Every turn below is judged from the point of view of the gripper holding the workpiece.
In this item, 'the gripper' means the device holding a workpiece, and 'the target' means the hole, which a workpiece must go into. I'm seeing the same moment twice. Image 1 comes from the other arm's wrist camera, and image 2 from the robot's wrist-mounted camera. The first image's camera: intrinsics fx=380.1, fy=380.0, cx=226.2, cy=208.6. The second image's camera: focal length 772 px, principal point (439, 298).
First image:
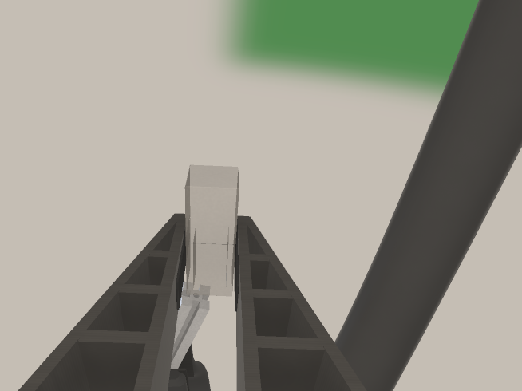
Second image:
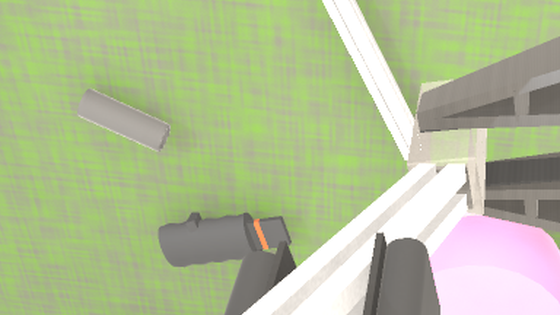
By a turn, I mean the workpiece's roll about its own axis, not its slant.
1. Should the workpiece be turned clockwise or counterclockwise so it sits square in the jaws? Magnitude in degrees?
counterclockwise, 4°
